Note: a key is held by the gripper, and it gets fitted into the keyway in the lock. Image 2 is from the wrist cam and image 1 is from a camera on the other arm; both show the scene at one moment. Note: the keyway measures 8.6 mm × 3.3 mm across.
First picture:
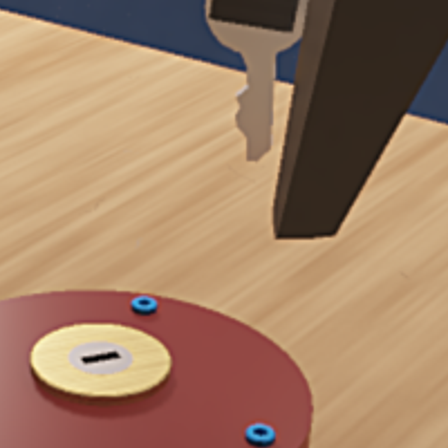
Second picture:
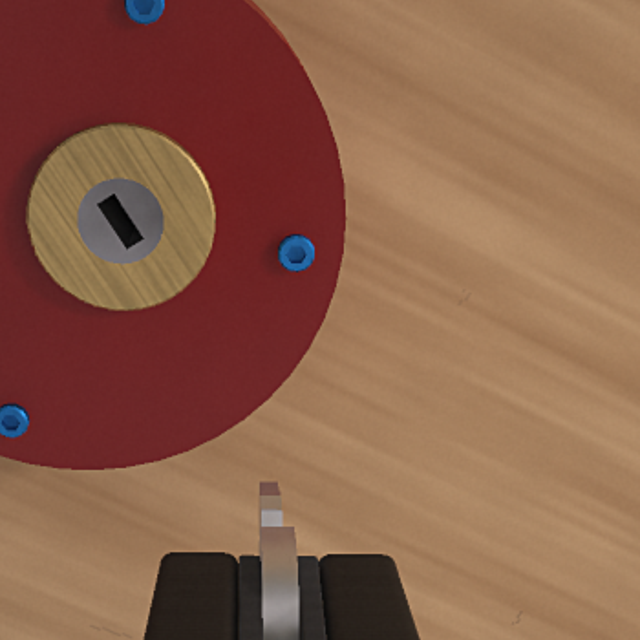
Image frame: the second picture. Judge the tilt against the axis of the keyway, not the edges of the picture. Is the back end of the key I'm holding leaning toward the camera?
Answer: Yes.

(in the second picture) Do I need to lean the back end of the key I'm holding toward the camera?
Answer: No.

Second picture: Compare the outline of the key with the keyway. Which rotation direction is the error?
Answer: Clockwise

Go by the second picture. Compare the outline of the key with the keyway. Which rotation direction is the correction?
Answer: Counterclockwise

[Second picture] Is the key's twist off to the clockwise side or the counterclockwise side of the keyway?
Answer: clockwise

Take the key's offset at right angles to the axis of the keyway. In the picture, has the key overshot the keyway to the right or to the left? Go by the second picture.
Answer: It has overshot to the right.

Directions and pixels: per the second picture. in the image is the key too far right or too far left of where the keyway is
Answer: too far right

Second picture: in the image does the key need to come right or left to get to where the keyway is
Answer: left

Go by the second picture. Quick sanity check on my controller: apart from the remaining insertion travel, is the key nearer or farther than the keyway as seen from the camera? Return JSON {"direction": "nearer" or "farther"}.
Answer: {"direction": "farther"}
